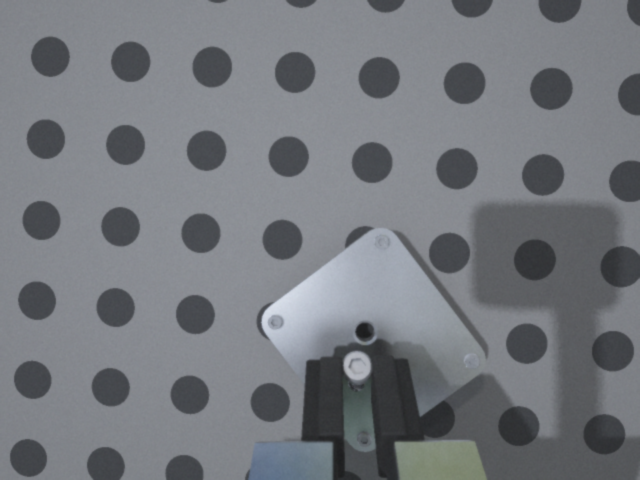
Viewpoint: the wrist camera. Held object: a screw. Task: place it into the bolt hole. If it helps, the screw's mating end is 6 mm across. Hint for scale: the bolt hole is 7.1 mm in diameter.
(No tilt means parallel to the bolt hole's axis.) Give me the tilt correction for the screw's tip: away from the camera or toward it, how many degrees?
Toward the camera, 32.4°

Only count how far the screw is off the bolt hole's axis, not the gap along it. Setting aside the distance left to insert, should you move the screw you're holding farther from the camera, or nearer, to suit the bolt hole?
Nearer

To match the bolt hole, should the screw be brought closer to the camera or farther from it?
Closer

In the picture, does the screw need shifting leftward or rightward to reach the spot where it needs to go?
It needs shifting rightward.

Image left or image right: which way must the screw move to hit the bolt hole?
Image right

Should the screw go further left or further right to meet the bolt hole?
right
